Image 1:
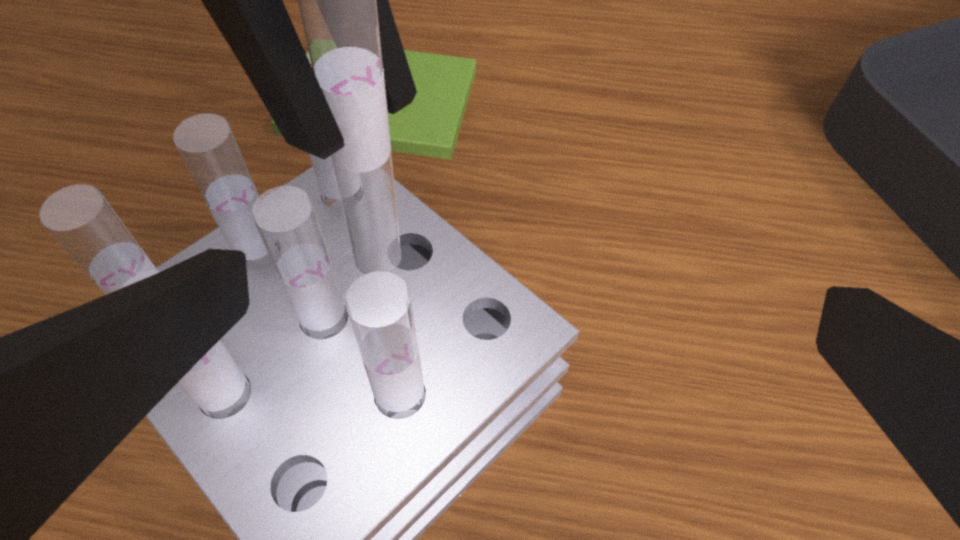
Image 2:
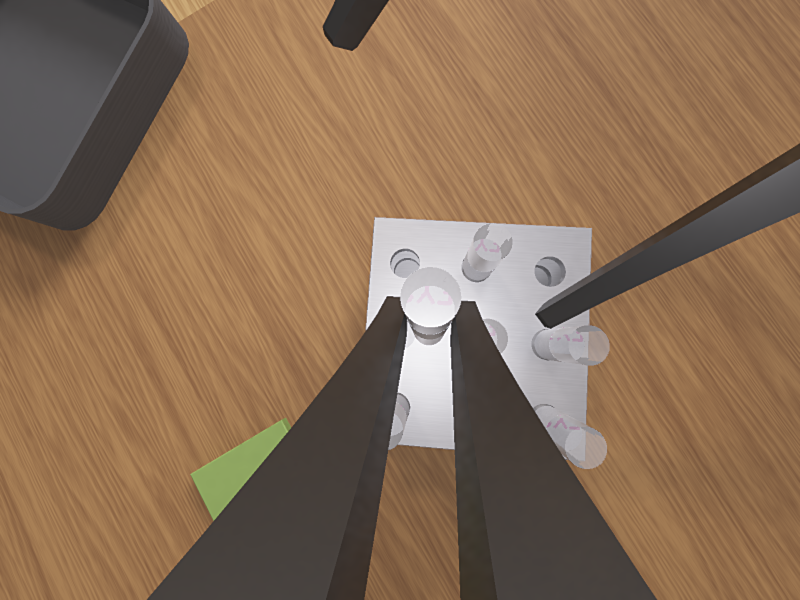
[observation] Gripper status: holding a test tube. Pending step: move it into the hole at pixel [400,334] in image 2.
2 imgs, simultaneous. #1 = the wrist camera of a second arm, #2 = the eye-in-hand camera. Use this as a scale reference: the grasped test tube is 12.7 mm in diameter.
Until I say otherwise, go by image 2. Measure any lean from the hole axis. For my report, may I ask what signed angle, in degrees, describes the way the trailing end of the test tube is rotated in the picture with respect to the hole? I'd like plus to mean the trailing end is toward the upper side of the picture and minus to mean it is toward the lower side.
+3°

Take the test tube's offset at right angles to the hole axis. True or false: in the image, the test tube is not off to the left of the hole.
True

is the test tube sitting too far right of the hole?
yes

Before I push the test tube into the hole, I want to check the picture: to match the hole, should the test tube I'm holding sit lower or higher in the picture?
lower

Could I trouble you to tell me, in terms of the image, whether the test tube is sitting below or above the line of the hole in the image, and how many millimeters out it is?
Above, 2 mm

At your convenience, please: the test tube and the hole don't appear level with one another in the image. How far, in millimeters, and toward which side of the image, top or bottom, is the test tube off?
Toward the top, 2 mm
